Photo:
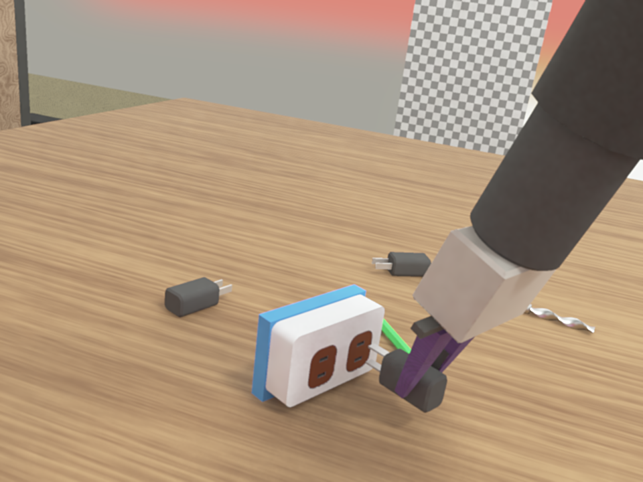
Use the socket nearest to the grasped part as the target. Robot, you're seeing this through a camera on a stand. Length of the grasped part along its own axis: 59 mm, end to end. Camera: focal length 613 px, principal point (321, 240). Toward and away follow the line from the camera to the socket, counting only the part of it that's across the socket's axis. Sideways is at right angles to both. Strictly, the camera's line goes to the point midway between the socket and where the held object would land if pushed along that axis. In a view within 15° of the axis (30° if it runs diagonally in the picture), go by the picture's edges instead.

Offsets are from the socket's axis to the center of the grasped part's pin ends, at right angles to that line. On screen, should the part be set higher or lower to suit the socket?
lower
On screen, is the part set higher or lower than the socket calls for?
higher
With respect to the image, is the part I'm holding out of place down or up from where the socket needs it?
up
